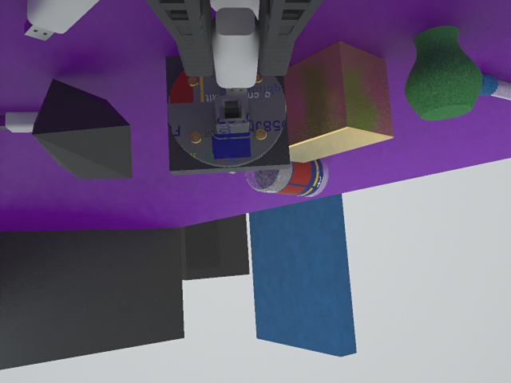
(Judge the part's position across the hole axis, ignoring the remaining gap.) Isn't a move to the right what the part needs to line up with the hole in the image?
No
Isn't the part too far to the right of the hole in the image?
Yes
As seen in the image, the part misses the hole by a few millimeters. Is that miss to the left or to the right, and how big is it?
To the right, 2.3 mm
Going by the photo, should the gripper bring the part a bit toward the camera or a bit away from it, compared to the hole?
A bit toward the camera, 1.7 mm.
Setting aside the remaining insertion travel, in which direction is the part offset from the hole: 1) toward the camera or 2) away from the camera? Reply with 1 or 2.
2
